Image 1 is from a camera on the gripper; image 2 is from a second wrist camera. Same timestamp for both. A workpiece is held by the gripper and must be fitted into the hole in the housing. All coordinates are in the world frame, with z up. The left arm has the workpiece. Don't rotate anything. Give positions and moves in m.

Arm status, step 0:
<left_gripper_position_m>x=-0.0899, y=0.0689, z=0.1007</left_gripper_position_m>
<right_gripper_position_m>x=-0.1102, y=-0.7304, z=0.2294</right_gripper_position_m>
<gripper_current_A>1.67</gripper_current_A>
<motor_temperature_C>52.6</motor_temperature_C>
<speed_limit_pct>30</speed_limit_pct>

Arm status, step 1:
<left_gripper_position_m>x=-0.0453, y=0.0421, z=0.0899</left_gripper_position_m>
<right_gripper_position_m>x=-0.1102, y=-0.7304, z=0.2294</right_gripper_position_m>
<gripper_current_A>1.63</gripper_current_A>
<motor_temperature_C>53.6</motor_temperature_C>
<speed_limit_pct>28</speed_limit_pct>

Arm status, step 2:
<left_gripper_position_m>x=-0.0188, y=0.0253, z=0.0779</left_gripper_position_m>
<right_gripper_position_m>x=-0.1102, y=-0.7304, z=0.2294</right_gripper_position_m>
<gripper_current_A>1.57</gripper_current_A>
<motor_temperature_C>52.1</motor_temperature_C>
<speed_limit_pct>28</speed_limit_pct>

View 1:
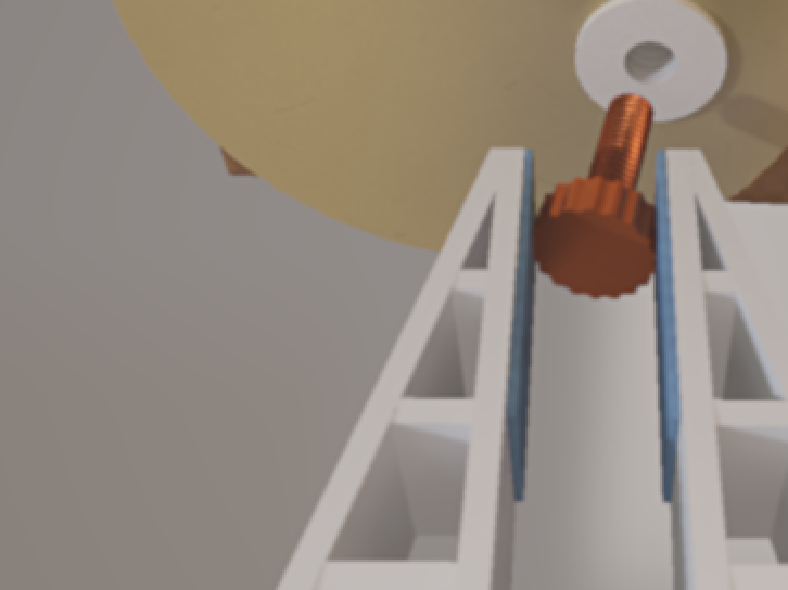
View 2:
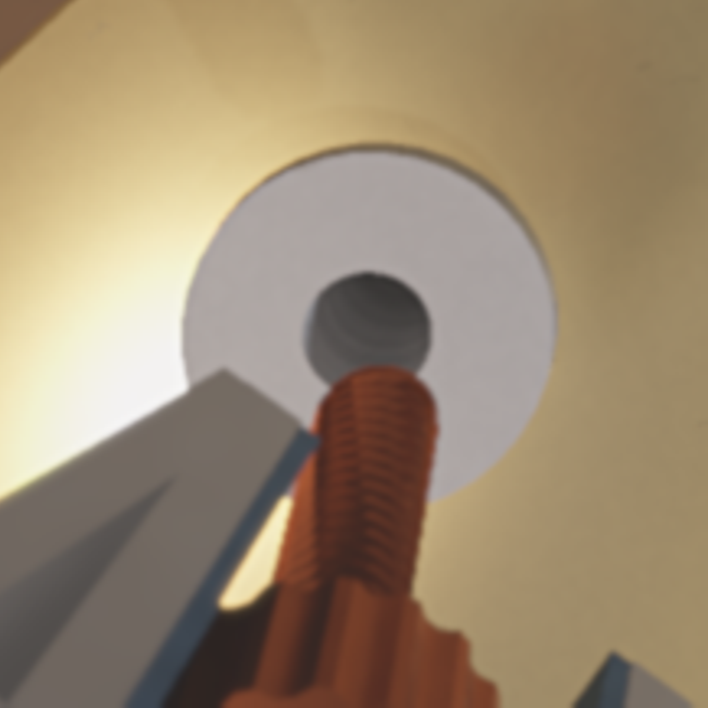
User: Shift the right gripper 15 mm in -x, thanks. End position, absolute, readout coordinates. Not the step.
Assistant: x=-0.1252, y=-0.7304, z=0.2294

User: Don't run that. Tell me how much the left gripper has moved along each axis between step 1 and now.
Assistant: x=0.0265, y=-0.0168, z=-0.0120

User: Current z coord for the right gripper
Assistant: 0.2294 m
